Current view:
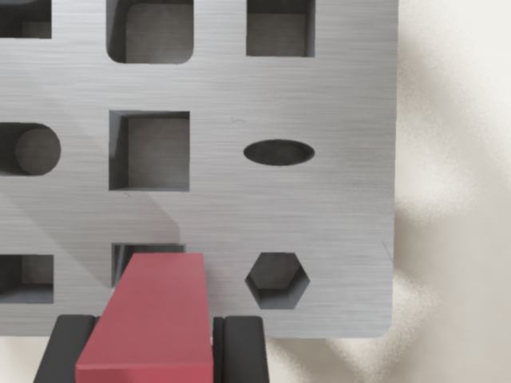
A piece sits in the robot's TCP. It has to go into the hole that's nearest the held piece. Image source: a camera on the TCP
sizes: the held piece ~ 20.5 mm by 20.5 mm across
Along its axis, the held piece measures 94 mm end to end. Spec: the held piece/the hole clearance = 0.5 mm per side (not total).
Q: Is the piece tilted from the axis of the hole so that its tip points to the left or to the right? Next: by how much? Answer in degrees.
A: 5° left
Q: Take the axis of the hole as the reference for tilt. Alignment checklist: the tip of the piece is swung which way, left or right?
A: left
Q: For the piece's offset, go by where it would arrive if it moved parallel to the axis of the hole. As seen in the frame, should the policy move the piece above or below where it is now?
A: Above
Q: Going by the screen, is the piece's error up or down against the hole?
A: The error is down on the screen.
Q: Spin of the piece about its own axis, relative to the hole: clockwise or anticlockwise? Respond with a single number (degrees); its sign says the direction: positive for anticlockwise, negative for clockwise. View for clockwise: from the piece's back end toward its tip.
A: 0
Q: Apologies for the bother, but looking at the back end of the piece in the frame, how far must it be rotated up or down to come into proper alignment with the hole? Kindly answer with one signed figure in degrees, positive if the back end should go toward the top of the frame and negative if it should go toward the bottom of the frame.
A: +2°
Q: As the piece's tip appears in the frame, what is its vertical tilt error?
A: Tip tilted up
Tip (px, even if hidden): [168, 286]
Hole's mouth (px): [148, 279]
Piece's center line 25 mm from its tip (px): [165, 308]
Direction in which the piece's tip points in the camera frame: [-0.10, -0.08, 0.99]
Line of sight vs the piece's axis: 13°
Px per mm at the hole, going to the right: 3.2
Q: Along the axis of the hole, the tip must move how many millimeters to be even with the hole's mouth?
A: Can't tell exactly when looking along the axis: probably 0 to 12 mm. A side view would help.
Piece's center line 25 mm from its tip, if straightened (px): [157, 304]
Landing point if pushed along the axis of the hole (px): [170, 282]
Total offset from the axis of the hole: 6.9 mm
